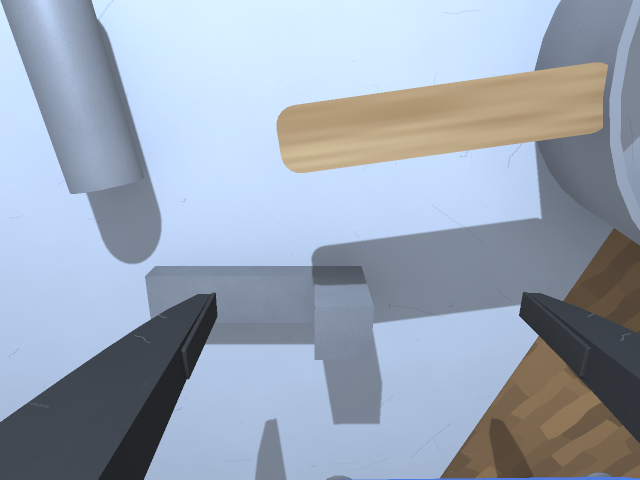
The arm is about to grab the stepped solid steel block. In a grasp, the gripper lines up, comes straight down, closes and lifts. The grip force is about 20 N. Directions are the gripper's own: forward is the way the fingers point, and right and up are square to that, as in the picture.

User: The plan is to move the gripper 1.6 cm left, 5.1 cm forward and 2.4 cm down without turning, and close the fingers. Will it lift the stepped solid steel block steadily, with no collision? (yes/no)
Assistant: yes

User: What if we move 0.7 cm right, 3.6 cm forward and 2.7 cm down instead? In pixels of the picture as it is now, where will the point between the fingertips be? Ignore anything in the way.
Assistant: [371, 321]
